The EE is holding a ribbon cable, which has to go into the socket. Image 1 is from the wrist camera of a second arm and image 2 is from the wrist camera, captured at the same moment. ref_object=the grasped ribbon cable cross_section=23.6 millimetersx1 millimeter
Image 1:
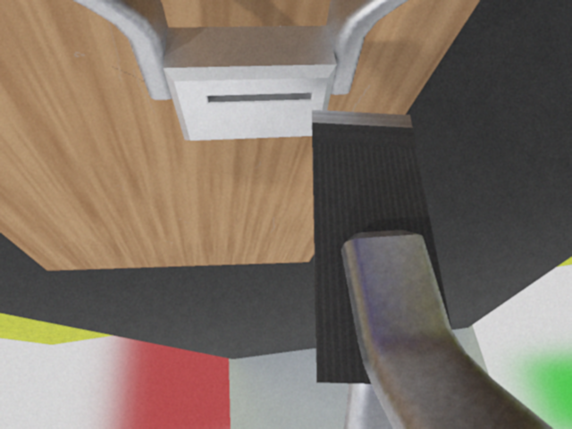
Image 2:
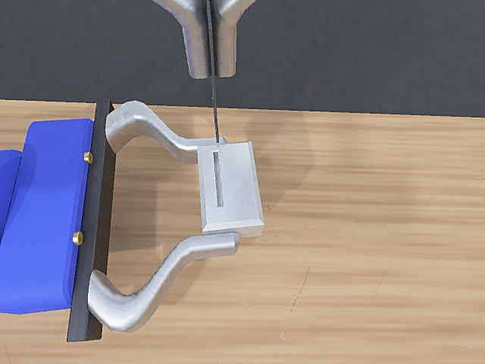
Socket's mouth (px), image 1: (260, 98)
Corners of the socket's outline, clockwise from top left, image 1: (206, 96), (312, 93), (311, 100), (208, 103)
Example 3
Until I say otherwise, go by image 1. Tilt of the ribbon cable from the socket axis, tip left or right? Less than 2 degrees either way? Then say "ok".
Right
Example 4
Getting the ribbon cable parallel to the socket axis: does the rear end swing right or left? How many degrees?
Right, 6 degrees
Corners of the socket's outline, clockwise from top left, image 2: (212, 151), (218, 151), (223, 206), (217, 206)
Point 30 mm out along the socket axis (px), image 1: (269, 208)
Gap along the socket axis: 4.8 mm
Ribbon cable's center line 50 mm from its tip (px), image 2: (208, 21)
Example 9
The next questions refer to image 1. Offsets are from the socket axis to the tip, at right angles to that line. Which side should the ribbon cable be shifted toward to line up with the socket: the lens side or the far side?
the lens side
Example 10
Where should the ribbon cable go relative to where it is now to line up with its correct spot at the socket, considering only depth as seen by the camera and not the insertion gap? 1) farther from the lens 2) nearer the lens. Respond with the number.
2
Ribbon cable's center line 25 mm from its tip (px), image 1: (370, 203)
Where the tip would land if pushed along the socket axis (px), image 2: (216, 128)
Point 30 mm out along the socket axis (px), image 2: (214, 132)
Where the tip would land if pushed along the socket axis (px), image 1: (356, 99)
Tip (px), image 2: (215, 122)
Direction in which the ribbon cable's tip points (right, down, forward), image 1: [0.02, -0.88, 0.48]
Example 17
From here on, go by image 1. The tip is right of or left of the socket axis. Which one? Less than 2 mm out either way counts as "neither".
Right
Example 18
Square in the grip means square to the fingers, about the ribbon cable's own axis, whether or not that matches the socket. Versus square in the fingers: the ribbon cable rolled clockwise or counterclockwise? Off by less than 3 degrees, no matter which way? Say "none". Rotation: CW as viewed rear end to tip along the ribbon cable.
none
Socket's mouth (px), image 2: (217, 177)
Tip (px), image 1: (360, 113)
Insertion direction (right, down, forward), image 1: [-0.10, -0.88, 0.47]
